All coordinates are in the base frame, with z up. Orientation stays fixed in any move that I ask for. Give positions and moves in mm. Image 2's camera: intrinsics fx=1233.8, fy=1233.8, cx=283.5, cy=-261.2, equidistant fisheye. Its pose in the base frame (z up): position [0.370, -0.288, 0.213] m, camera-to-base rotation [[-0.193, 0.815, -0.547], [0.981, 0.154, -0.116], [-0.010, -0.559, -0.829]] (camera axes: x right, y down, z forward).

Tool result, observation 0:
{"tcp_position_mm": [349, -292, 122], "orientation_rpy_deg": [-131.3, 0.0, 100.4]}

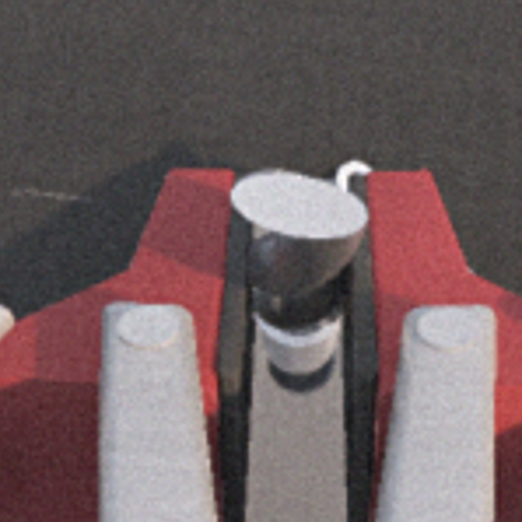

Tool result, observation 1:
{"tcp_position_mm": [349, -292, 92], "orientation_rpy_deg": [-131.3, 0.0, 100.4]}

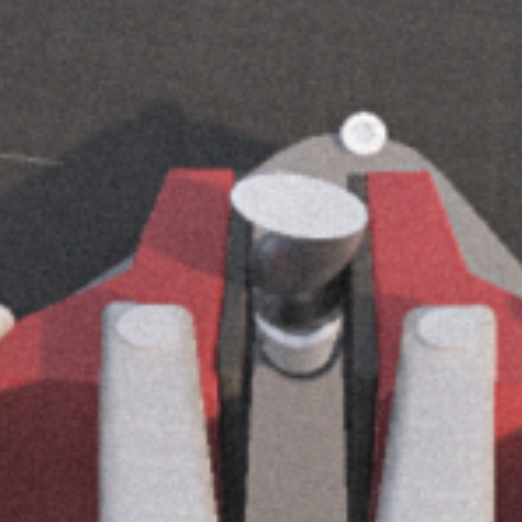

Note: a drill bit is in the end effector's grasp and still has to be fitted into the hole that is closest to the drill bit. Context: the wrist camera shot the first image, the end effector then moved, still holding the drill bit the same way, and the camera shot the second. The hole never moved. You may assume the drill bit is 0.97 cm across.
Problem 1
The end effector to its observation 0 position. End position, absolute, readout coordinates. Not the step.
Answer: [349, -292, 122]
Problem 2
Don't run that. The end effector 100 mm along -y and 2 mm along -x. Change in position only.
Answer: [-2, -100, 0]
